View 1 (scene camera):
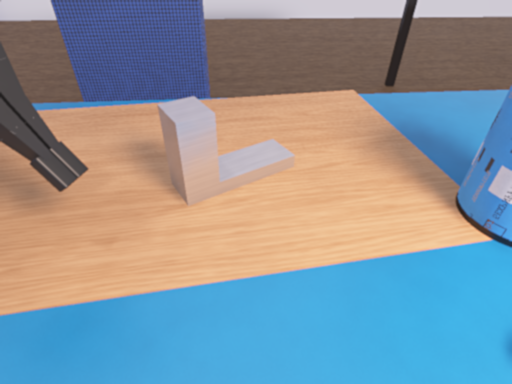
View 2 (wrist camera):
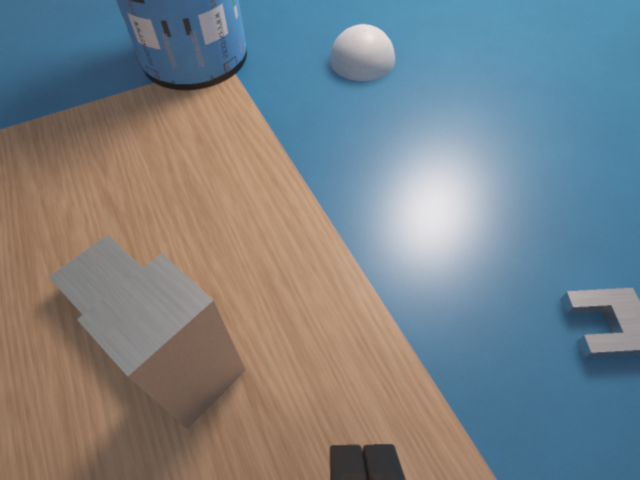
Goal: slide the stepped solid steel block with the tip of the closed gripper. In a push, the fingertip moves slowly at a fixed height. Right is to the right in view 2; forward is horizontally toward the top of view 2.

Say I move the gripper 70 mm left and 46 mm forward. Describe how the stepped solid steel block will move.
It slides along with almost no turn.

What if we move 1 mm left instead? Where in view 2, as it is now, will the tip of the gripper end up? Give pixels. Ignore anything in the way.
[357, 457]

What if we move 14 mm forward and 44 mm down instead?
[354, 438]

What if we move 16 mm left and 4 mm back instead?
[306, 472]

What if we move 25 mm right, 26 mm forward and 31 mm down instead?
[419, 397]

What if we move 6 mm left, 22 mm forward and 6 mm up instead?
[341, 375]
